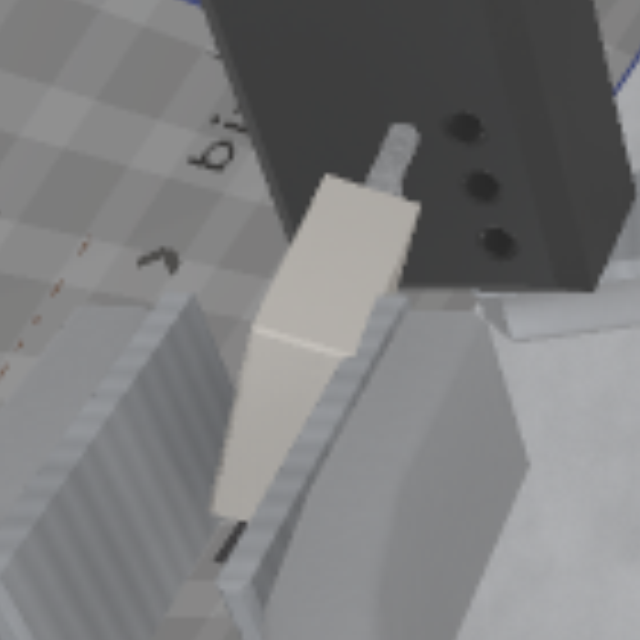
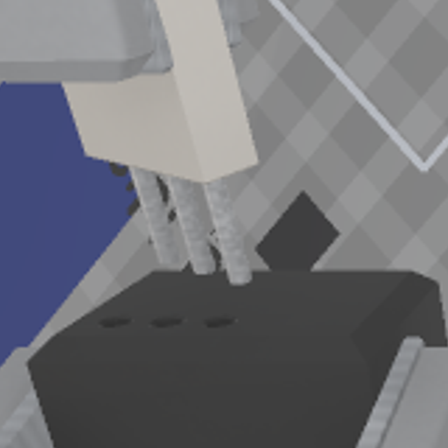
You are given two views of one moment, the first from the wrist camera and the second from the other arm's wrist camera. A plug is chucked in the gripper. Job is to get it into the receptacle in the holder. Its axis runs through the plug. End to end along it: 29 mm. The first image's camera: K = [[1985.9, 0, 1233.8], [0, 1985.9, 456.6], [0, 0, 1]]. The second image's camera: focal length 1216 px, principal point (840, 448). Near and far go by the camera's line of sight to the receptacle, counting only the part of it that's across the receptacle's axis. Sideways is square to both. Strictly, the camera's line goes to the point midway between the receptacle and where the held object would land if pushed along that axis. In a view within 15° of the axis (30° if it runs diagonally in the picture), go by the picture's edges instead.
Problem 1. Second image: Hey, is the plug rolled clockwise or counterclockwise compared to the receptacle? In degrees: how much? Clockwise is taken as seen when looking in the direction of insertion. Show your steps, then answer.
Across its tip, its midline runs from (197, 273) to (212, 267)
Matched to the receptacle, that would run from (200, 274) to (208, 266)
So it's rolled about 26° clockwise
Answer: Clockwise, 26°
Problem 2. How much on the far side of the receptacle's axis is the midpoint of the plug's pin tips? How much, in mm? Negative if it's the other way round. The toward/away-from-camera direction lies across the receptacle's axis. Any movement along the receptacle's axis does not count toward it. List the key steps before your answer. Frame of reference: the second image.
The second image: tip at (204, 270), receptacle at (167, 321)
The first image: tip at (389, 189), receptacle at (480, 188)
Let g be the gap along the axis, d the offset away from the second image's camera, and s the offset to the right in the second image
s ≈ 4.3 mm
In the second image it looks 4.4 mm out along the axis: 0.95 g + 0.32 d - 0.01 s = 4.4
In the first image it looks 3.2 mm out along the axis: 0.63 g + 0.7 d - 0.33 s = 3.2
Solving: g = 3.5 mm, d = 3.4 mm
Answer: 3.4
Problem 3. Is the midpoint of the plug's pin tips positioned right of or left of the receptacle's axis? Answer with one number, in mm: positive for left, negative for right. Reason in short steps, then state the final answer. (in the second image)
Tip at (204, 270), receptacle at (167, 321)
Gap along the axis ≈ 3.5 mm
Pushed straight in, it lands at (213, 302)
Its miss has a component of 48.5 px right
Scale that way ≈ 11.18 px/mm
Offset = 48.5 / 11.18 = 4.3 mm
Answer: -4.3
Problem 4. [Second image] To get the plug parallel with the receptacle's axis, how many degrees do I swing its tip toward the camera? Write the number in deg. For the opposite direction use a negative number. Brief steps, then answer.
Tip at (204, 270)
10 mm back along its center line: (176, 174)
If it were straight, that would be at (180, 171)
The difference has a component of 2.2 px toward the camera
At about 2.41 px/mm, that's 2.2 / 2.41 = 0.9 mm
Its tail end leans asin(0.9 / 10) = 5° that way, so its tip points away from the camera
Answer: 5
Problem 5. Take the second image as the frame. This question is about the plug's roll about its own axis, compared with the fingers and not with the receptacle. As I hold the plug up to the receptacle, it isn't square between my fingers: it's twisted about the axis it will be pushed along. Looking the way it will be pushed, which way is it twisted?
Clockwise
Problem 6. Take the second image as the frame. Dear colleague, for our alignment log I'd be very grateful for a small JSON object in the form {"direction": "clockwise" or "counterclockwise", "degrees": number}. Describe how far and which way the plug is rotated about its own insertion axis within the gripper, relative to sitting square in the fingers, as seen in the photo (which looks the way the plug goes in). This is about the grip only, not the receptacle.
{"direction": "clockwise", "degrees": 26}
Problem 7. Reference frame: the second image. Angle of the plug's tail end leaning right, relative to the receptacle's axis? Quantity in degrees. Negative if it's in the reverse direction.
-2
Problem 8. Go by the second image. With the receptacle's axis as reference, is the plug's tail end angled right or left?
Left
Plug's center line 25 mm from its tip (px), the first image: (295, 402)
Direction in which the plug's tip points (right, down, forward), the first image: [-0.08, -0.65, 0.76]
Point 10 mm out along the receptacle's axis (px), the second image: (141, 221)
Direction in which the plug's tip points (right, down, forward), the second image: [-0.01, 0.84, 0.54]
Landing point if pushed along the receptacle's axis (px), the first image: (404, 164)
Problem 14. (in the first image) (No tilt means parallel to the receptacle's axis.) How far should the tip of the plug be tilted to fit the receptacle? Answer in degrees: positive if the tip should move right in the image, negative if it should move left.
+4°
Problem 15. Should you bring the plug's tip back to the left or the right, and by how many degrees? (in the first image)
The right, 4°
